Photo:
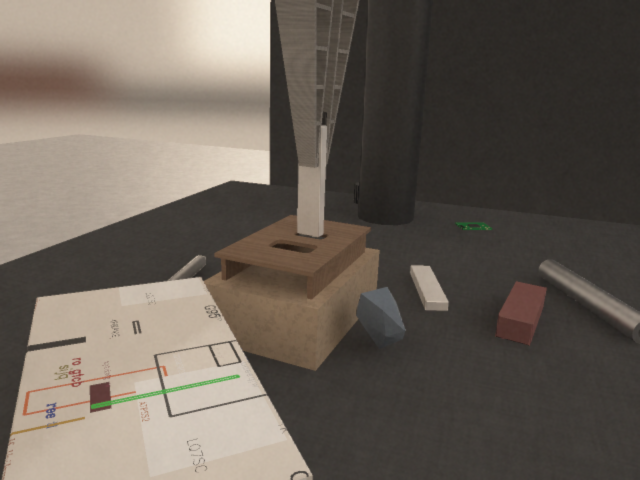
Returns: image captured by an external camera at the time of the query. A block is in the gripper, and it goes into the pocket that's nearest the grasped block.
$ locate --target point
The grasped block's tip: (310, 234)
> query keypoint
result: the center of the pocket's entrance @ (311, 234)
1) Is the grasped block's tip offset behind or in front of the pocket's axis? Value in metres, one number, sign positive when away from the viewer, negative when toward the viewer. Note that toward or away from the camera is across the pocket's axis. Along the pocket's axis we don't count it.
0.0003

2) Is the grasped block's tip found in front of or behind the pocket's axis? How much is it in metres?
0.0003 m behind

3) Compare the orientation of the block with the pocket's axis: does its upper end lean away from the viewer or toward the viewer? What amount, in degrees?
0°
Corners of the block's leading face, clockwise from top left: (298, 233), (302, 231), (322, 235), (318, 237)
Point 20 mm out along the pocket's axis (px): (312, 203)

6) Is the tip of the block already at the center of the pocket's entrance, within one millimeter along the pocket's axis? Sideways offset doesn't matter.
Yes
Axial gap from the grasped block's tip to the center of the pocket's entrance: 0.0002 m
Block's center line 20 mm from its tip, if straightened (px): (311, 203)
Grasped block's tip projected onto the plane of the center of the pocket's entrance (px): (310, 234)
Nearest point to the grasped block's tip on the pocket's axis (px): (311, 234)
